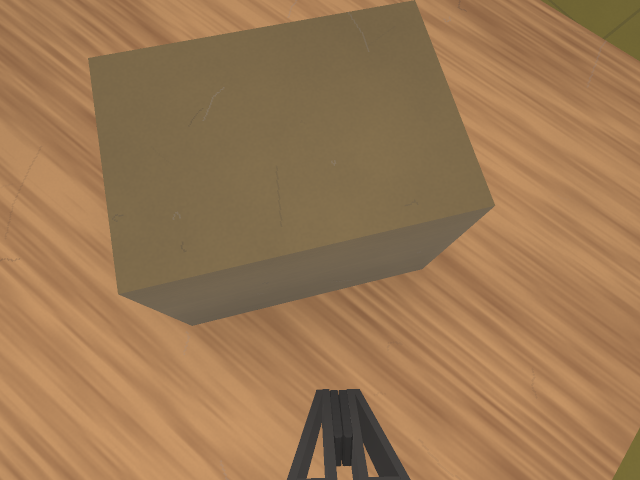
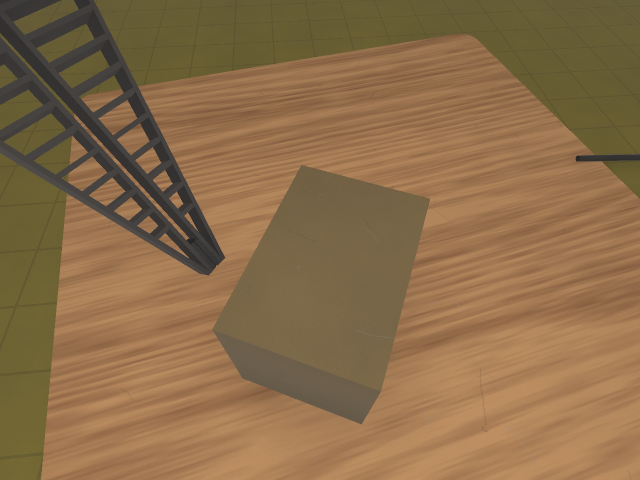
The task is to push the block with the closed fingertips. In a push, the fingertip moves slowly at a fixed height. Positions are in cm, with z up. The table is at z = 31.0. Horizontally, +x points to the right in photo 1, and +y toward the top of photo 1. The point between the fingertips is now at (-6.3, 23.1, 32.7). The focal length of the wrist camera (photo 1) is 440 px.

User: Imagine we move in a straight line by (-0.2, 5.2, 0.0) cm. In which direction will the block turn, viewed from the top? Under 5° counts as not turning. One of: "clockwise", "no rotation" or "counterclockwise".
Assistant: counterclockwise

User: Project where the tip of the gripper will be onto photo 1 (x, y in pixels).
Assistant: (328, 229)

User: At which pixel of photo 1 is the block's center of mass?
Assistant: (288, 184)

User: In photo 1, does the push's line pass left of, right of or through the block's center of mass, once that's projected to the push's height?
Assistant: Right of it
